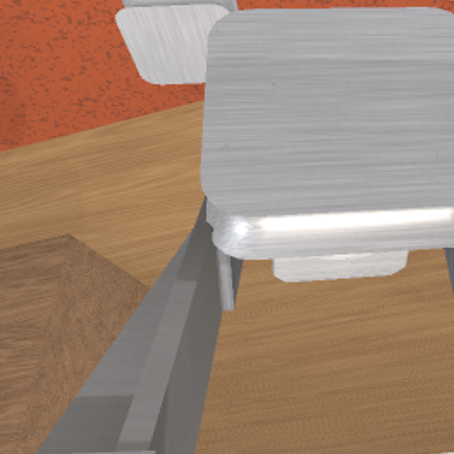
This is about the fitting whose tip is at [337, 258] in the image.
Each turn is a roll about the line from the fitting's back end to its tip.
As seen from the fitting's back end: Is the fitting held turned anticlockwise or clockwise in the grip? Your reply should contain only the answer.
Anticlockwise
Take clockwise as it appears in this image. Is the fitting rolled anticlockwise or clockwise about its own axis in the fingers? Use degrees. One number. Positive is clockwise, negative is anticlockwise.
-5
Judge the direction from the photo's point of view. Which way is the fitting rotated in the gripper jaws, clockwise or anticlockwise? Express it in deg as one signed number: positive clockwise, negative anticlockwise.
-5
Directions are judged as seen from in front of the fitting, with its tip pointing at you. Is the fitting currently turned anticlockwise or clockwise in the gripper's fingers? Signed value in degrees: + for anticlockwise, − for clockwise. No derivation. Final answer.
-5
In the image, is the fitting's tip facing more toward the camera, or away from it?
Away
